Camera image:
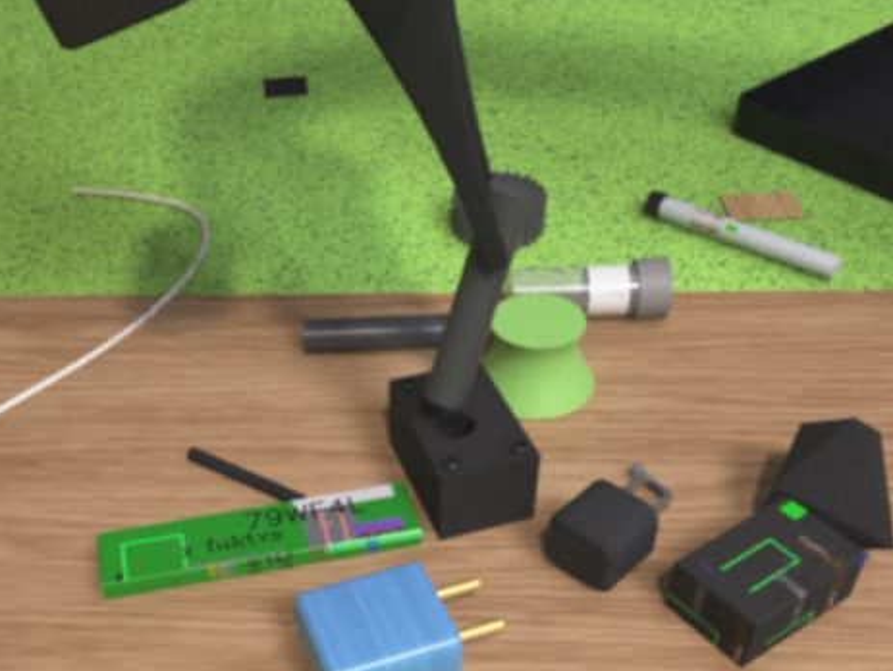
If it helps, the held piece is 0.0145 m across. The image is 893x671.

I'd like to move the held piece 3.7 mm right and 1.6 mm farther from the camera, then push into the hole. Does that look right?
Not yet. Swing the held piece's back end 14.8° left and 12.9° closer to the camera, pivoting on its leading end. Then make that move, and slide it straight in.

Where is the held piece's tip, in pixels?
(444, 398)

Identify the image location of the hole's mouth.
(454, 424)

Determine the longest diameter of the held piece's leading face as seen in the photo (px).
42

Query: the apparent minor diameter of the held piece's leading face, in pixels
17

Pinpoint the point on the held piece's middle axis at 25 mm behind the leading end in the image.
(465, 331)

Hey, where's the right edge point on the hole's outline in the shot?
(475, 424)

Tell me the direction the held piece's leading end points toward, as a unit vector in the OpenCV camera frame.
[-0.23, 0.79, 0.56]

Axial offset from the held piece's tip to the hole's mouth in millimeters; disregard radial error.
12.7 mm

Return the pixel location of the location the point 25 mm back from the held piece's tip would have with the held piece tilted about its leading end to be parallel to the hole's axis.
(446, 337)

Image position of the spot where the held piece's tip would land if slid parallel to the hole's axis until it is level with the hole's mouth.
(443, 426)
